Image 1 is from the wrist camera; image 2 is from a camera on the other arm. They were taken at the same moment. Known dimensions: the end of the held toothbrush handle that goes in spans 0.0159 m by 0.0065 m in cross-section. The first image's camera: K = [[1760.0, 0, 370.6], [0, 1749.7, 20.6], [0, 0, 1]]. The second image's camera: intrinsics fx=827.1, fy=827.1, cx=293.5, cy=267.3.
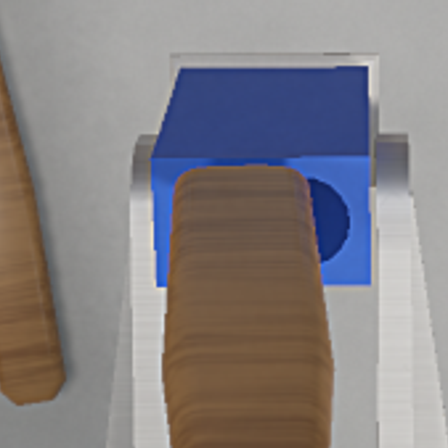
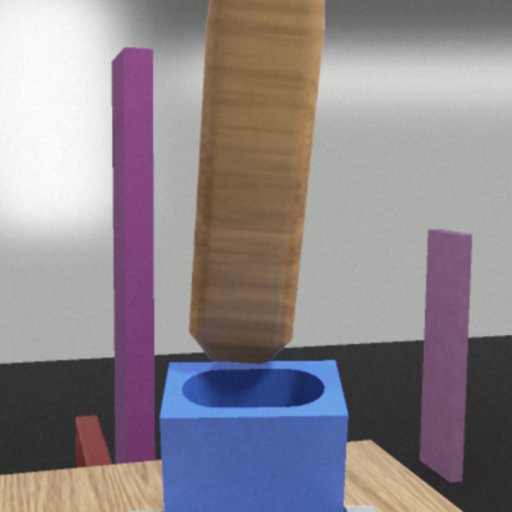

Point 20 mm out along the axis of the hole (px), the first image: (252, 293)
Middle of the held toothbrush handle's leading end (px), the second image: (238, 357)
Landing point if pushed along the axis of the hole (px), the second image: (239, 368)
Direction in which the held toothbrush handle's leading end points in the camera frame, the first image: [-0.08, -0.27, 0.96]
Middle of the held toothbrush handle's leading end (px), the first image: (241, 180)
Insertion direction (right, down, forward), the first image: [-0.01, -0.28, 0.96]
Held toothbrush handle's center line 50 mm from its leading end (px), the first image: (248, 374)
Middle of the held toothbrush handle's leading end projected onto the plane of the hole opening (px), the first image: (242, 174)
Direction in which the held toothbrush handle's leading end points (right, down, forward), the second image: [-0.10, 0.94, 0.34]
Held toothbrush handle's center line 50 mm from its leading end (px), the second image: (266, 23)
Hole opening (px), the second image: (253, 387)
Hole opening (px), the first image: (261, 222)
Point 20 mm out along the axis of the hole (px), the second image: (253, 261)

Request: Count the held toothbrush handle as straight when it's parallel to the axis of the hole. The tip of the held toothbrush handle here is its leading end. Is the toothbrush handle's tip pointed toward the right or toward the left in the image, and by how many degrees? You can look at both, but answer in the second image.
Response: Toward the left, 4°

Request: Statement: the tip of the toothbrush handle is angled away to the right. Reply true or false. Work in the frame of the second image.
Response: false

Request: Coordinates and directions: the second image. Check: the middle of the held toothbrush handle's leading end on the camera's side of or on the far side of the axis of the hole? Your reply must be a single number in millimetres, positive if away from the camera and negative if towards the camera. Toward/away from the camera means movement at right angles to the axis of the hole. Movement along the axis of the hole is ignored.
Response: 6.2

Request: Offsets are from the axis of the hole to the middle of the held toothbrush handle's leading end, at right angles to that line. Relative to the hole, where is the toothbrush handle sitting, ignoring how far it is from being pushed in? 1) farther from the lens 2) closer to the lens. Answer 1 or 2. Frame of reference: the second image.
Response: 1

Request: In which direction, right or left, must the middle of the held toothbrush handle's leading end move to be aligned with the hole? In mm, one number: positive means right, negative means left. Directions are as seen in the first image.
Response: 3.2
